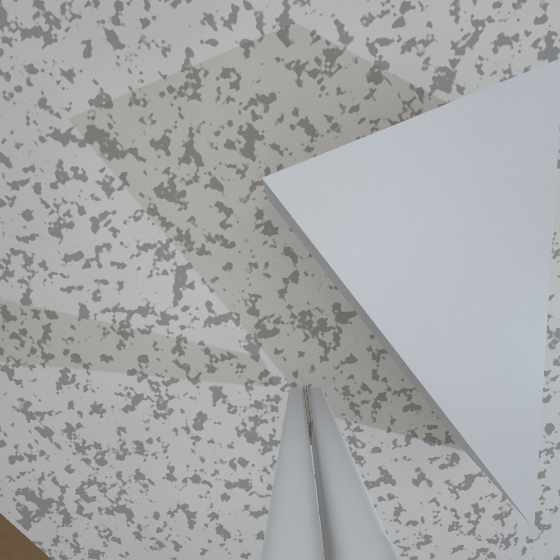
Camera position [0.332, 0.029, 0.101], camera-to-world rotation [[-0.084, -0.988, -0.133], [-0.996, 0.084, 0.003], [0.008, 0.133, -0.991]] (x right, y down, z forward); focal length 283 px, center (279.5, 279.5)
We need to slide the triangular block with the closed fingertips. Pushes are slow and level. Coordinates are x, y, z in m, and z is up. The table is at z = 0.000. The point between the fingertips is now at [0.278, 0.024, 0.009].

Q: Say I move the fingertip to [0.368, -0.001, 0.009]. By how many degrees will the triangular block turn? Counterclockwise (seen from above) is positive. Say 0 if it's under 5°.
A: -35
